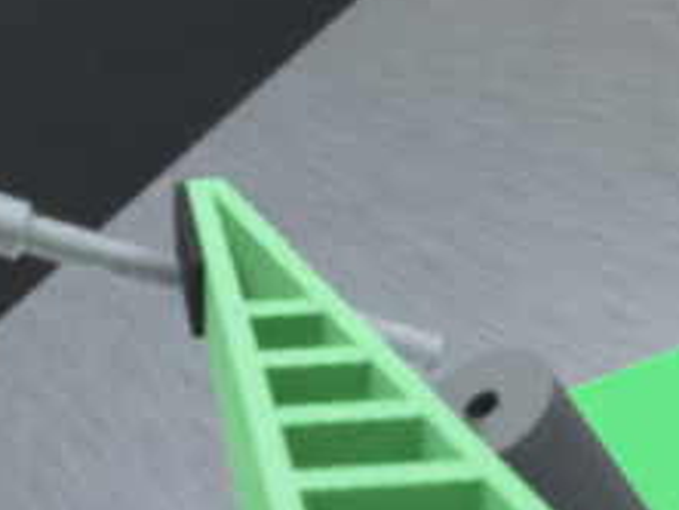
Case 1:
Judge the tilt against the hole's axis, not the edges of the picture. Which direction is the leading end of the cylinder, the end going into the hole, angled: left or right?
right
